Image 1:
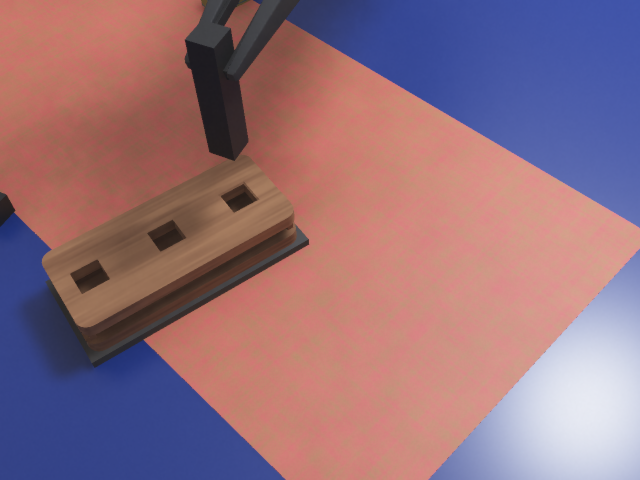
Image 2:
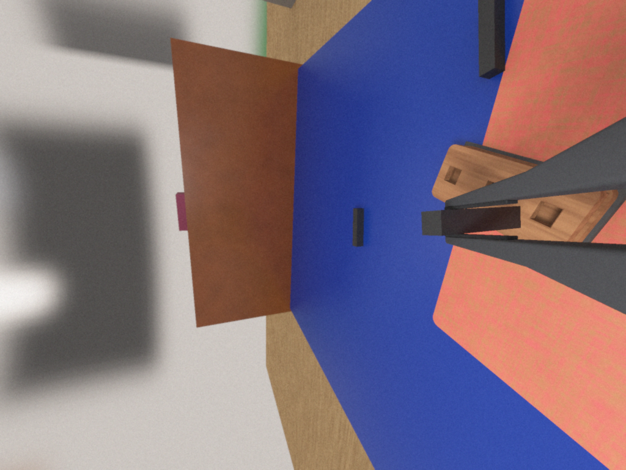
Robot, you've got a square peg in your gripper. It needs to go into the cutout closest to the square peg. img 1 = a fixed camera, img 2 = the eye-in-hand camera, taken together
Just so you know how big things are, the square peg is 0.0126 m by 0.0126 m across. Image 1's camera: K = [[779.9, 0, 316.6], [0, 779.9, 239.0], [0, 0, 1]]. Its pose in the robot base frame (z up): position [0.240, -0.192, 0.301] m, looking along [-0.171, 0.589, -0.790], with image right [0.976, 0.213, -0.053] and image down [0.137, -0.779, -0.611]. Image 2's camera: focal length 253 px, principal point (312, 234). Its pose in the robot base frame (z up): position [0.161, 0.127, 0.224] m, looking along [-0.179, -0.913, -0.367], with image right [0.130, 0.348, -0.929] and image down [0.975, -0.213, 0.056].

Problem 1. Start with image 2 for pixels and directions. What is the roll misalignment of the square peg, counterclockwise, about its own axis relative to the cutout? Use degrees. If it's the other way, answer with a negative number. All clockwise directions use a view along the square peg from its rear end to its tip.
30
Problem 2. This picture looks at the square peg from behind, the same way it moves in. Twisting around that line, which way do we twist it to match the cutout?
Clockwise.
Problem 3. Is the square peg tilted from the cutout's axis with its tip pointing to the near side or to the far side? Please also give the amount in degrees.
Near side, 1 degree
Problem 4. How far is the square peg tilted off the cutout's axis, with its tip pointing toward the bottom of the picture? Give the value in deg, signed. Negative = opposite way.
-1
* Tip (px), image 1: (229, 146)
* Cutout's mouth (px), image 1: (238, 197)
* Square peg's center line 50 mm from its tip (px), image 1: (212, 56)
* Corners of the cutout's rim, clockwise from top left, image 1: (220, 195), (243, 182), (257, 199), (233, 211)
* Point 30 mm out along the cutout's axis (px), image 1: (229, 152)
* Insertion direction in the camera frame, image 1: [0.05, 0.61, 0.79]
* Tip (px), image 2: (508, 217)
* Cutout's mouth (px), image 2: (544, 214)
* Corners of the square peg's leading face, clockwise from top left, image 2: (497, 207), (520, 205), (520, 227), (498, 228)
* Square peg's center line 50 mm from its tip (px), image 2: (446, 222)
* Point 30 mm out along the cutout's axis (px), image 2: (515, 215)
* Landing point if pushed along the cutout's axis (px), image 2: (543, 215)
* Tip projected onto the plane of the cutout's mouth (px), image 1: (239, 199)
